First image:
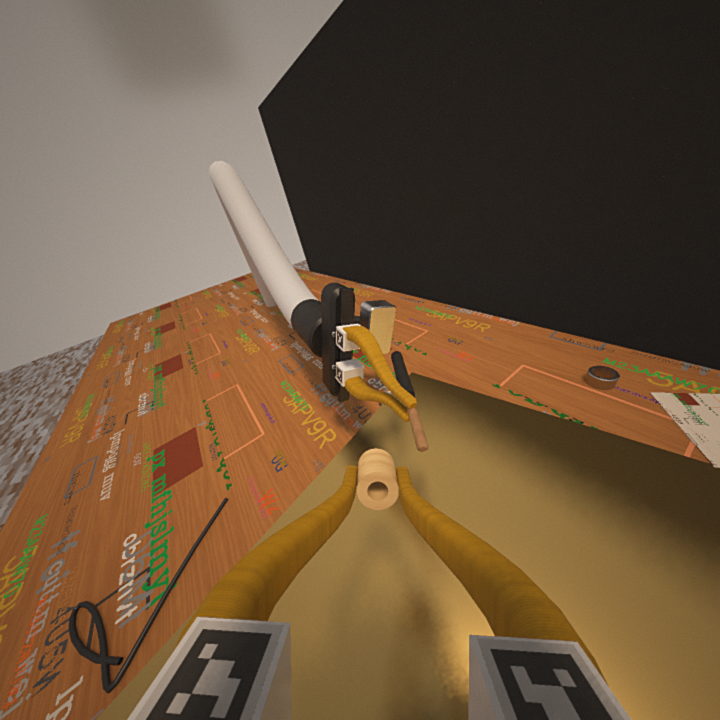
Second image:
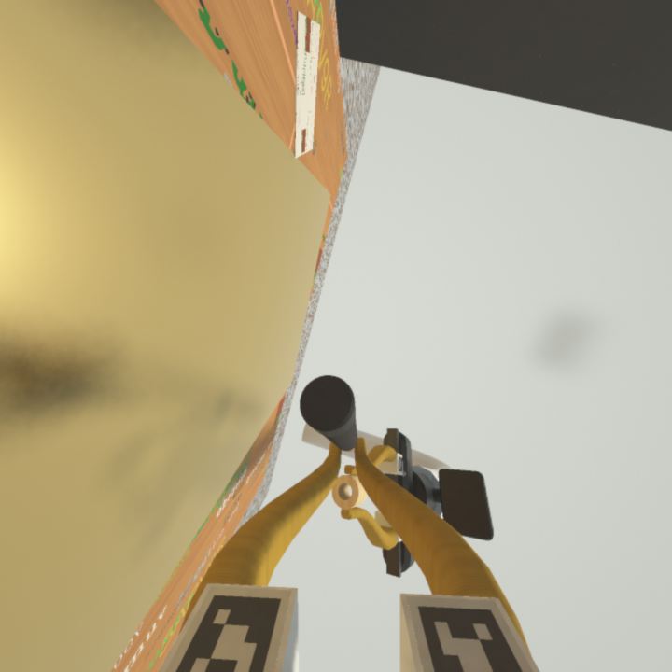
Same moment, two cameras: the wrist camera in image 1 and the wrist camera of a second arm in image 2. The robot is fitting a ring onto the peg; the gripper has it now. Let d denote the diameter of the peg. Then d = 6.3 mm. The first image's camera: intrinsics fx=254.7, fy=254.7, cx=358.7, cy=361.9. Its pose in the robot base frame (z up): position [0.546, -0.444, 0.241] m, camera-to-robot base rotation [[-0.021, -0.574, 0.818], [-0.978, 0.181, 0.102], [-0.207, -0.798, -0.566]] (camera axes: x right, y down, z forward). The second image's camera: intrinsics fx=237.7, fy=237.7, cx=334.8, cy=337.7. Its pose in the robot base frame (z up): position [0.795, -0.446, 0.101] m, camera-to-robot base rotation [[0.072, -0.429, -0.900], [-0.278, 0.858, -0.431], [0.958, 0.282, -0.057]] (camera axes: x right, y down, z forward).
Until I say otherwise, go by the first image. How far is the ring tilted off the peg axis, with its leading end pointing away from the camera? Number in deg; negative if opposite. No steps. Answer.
+15.9
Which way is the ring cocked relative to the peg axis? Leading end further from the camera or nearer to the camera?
Further
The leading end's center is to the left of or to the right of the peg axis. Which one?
Left
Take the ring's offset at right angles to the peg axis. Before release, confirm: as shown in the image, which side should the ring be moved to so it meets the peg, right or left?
Right
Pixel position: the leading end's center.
[376, 464]
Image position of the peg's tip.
[423, 449]
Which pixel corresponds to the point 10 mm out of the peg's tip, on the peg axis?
[427, 464]
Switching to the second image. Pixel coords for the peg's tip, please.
[350, 446]
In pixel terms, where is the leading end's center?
[344, 491]
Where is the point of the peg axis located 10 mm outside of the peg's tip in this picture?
[351, 447]
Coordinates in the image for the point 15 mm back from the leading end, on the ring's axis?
[352, 490]
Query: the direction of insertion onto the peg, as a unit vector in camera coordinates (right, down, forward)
[-0.09, -0.47, -0.88]
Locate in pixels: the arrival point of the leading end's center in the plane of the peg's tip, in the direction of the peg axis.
[344, 492]
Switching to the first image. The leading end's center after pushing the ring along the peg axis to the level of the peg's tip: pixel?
[375, 452]
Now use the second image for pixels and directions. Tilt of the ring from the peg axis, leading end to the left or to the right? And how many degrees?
15.9 deg left
